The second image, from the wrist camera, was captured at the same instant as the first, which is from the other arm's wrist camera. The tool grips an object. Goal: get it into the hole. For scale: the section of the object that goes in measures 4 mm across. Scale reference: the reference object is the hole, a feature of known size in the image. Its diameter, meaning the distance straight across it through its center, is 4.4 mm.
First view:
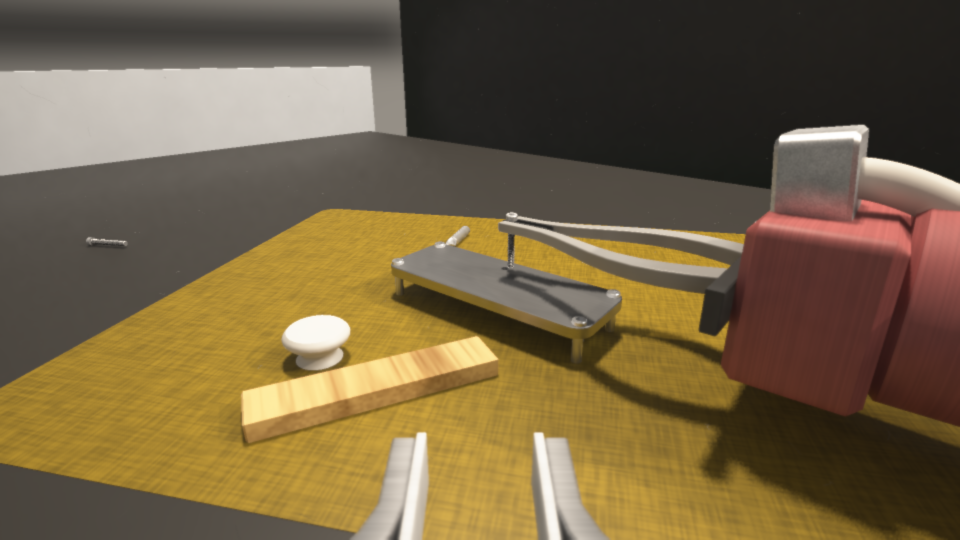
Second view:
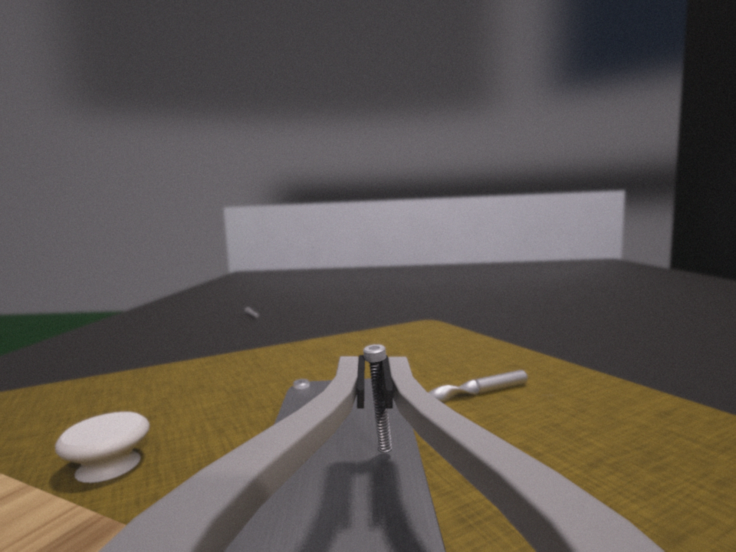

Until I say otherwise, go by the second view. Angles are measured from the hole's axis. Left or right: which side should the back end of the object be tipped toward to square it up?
Right
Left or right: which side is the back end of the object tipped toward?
Left
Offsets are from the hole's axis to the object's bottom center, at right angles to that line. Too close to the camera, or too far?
Too close.
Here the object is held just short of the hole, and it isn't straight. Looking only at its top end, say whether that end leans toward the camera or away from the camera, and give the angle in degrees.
Toward the camera, 2.5°
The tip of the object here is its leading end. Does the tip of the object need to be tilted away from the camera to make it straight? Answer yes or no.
no
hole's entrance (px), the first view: (504, 268)
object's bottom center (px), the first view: (510, 266)
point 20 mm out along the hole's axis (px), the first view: (505, 235)
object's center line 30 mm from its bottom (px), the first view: (511, 216)
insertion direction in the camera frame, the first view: [0.00, 0.92, 0.39]
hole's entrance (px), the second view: (384, 448)
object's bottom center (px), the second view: (385, 448)
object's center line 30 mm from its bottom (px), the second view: (374, 352)
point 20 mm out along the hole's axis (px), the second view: (382, 386)
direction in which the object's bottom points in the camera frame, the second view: [0.11, 0.97, 0.19]
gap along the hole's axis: 0.23 cm
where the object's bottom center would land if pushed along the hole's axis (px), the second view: (385, 456)
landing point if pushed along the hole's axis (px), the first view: (510, 270)
